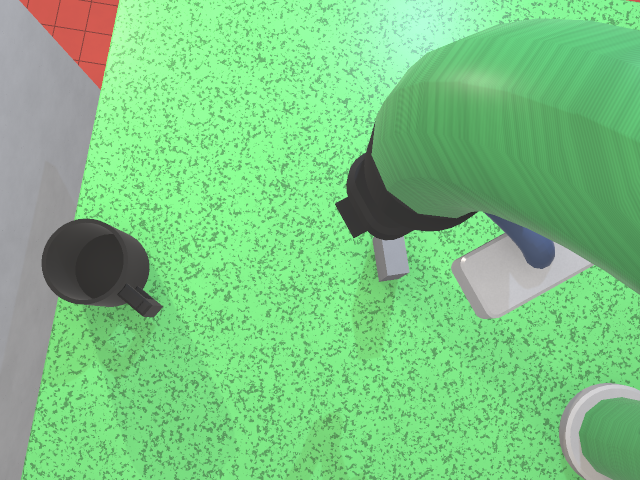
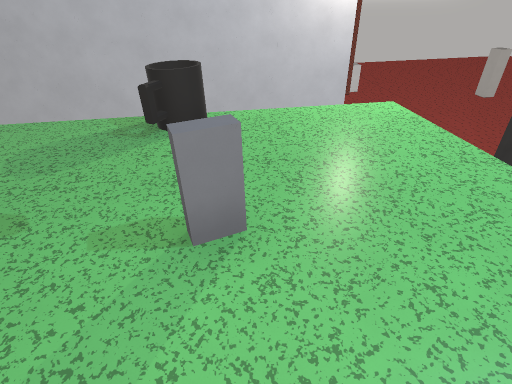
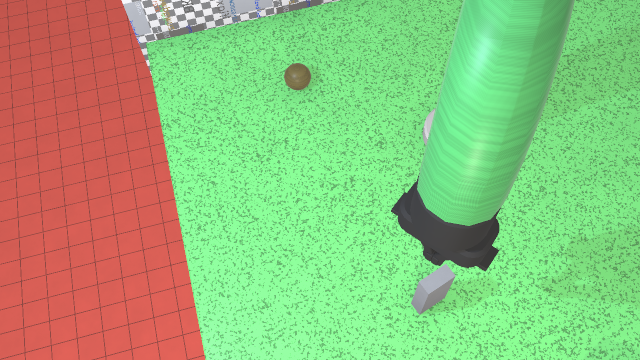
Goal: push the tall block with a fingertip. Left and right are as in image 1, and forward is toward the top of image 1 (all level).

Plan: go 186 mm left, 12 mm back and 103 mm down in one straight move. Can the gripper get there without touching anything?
Yes.
